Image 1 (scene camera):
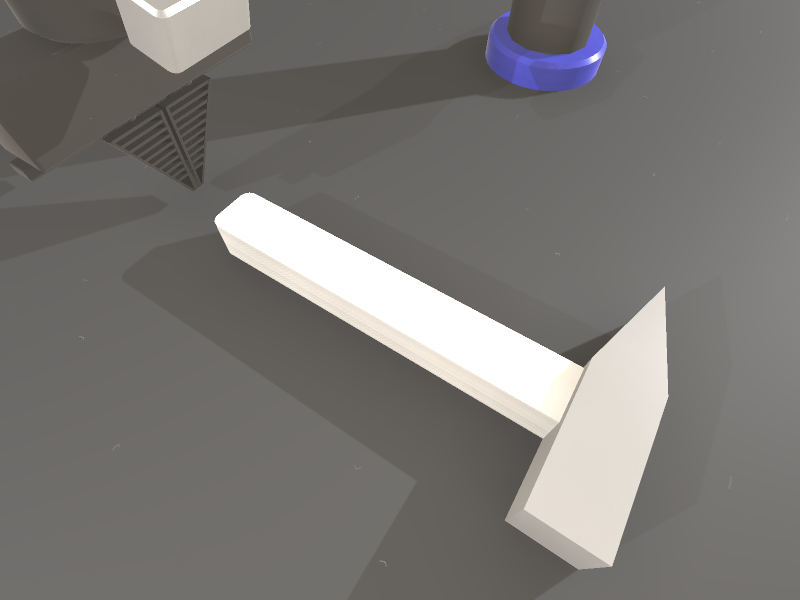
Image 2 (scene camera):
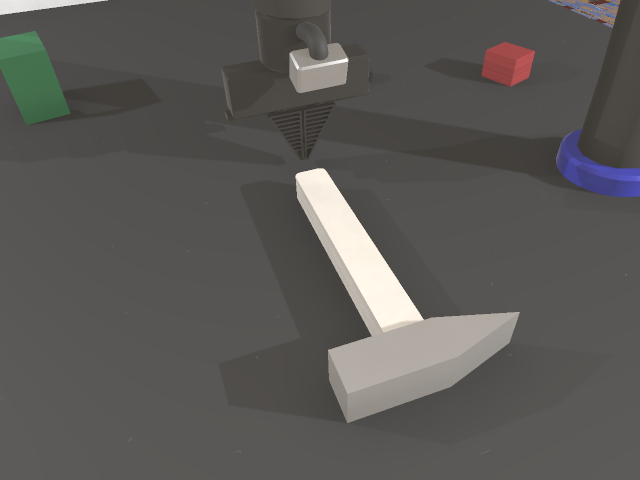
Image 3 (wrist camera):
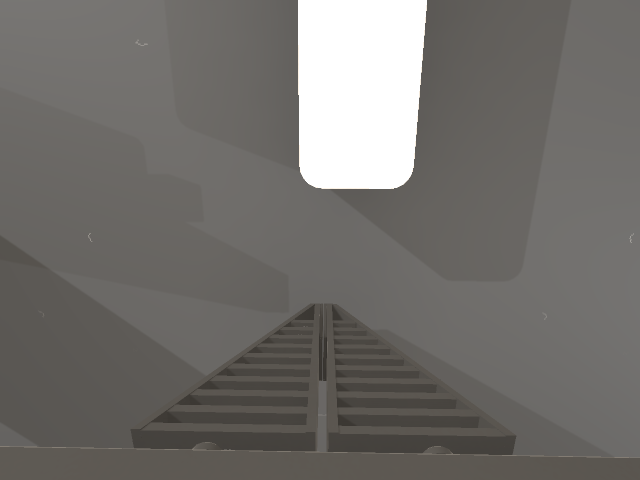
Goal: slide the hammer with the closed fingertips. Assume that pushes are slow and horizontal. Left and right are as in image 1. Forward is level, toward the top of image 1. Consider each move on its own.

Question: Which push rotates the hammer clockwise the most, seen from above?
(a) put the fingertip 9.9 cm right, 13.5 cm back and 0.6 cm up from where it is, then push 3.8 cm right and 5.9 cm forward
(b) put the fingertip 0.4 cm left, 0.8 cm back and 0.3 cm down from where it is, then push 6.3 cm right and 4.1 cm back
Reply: (a)

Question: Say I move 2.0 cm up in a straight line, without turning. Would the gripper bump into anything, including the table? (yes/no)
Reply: no

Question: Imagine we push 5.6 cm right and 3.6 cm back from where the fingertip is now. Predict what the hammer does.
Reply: It slides along with almost no turn.

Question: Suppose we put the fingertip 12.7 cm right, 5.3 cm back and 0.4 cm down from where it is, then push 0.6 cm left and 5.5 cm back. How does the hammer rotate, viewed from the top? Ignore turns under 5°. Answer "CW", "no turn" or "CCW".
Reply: CCW

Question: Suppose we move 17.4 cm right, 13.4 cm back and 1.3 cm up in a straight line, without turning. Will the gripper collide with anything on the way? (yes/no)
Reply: yes

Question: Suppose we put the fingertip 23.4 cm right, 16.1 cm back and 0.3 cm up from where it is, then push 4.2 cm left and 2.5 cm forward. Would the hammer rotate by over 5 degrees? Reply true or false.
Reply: false

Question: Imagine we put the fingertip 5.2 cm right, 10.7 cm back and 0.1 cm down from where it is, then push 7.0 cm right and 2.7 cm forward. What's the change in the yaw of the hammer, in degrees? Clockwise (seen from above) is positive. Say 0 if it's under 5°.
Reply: 17

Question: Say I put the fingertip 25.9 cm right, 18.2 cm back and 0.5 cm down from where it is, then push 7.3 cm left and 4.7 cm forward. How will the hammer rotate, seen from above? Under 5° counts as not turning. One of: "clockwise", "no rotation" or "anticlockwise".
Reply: no rotation

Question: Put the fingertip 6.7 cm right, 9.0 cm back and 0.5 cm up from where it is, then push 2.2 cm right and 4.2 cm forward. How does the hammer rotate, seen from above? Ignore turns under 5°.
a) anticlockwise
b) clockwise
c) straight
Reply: b

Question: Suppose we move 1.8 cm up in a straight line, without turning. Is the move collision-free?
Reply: Yes

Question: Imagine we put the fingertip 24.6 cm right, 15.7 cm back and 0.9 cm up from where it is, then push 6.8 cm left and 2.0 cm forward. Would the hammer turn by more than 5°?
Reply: No
